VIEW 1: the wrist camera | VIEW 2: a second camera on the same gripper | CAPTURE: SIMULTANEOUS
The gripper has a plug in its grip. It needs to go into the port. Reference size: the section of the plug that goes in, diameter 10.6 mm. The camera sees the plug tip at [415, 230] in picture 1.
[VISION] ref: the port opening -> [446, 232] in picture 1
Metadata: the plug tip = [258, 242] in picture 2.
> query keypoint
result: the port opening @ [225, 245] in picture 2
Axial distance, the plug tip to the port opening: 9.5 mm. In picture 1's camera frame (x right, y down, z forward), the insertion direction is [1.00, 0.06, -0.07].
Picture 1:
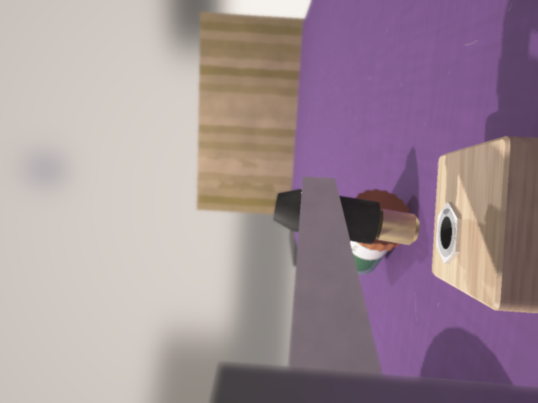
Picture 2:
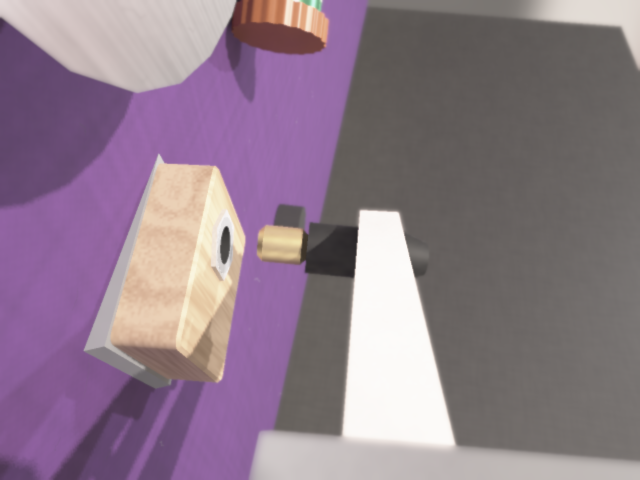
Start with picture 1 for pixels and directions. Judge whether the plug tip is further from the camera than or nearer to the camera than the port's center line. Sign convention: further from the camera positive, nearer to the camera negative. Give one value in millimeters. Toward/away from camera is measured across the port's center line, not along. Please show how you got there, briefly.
Picture 1: tip at [415, 230], port at [446, 232]
Picture 2: tip at [258, 242], port at [225, 245]
Let g be the gap along the axis, d the offset away from picture 1's camera, and s the offset downward in picture 1
s ≈ -0.2 mm
In picture 1 it looks 9.5 mm out along the axis: 0.94 g + 0.33 d = 9.5
In picture 2 it looks -1.3 mm across the axis (down is positive): -0.93 d - 0.37 s = -1.3
Solving: g = 9.6 mm, d = 1.5 mm
So: 1.5
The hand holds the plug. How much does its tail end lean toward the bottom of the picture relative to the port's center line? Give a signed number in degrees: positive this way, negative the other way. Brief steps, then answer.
Tip at [415, 230]
30 mm back along its center line: [328, 215]
If it were straight, that would be at [327, 225]
The difference has a component of 9.5 px toward the top of the picture
At about 2.89 px/mm, that's 9.5 / 2.89 = 3.3 mm
Its tail end leans asin(3.3 / 30) = 6° that way, so its tip points toward the bottom of the picture
So: -6
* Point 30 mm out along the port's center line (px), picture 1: [355, 227]
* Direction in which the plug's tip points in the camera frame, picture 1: [0.98, 0.17, -0.07]
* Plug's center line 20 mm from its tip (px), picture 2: [327, 249]
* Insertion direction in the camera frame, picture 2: [-1.00, -0.06, 0.07]
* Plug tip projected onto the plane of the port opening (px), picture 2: [226, 240]
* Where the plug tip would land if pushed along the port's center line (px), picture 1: [444, 232]
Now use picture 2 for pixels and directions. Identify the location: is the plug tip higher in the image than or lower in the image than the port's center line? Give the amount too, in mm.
1.3 mm higher
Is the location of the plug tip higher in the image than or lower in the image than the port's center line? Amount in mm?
1.3 mm higher
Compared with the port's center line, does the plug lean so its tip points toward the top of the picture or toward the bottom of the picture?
Up
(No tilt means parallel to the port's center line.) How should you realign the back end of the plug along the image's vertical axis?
Tilt it up
